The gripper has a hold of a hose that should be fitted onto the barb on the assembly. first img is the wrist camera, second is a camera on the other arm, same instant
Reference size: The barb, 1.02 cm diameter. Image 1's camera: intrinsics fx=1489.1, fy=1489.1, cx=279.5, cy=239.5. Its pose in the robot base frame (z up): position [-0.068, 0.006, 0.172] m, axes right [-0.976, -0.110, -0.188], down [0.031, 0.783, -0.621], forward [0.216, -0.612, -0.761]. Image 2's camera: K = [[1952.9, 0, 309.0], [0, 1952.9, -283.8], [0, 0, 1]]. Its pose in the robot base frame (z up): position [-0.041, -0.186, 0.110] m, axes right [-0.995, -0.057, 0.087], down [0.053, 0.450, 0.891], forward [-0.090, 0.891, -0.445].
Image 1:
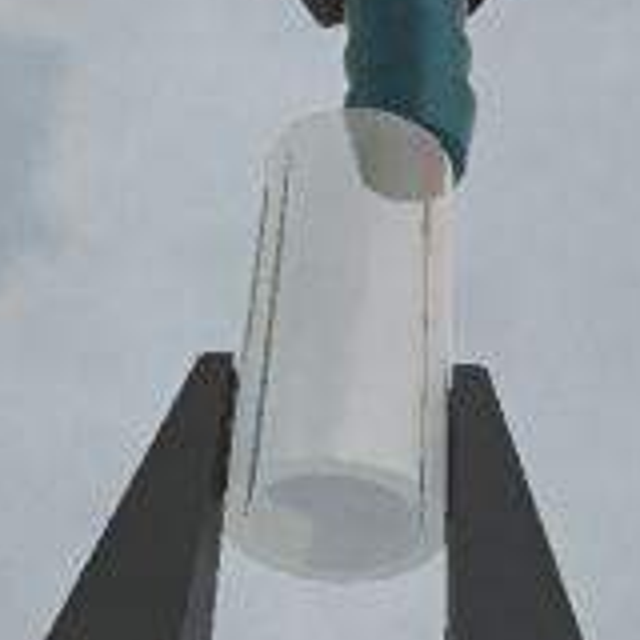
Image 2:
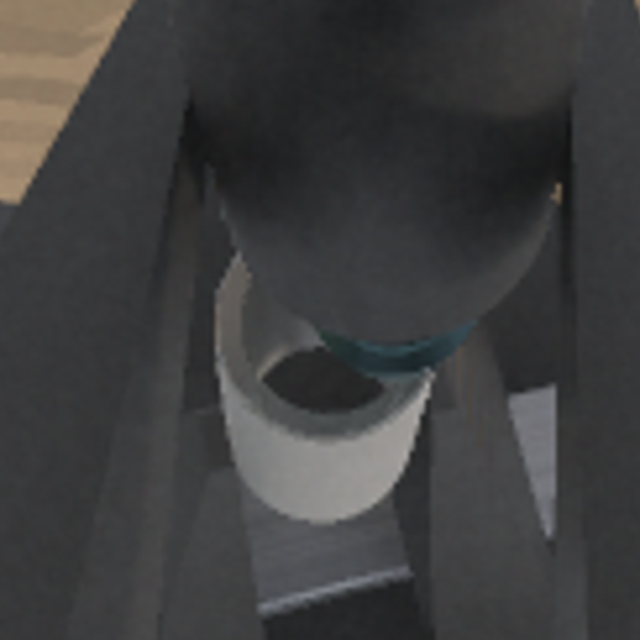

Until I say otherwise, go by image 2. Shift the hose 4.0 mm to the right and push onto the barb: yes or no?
No. Tilt the hose's rear end 3 degrees to the right, pivoting on its leading end. Then make that move, and guide it straight on.
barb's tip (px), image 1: [412, 163]
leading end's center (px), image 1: [358, 175]
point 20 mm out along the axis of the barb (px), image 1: [421, 375]
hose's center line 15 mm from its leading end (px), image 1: [346, 334]
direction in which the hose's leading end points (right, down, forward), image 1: [0.09, -0.73, 0.67]
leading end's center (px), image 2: [328, 321]
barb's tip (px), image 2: [393, 313]
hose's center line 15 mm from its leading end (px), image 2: [323, 377]
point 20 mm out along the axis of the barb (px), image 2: [397, 392]
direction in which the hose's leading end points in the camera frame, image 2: [0.01, -0.51, -0.86]
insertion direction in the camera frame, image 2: [-0.05, -0.53, -0.85]
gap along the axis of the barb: 0.6 mm
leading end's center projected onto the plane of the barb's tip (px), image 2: [327, 319]
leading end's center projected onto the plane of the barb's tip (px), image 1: [358, 169]
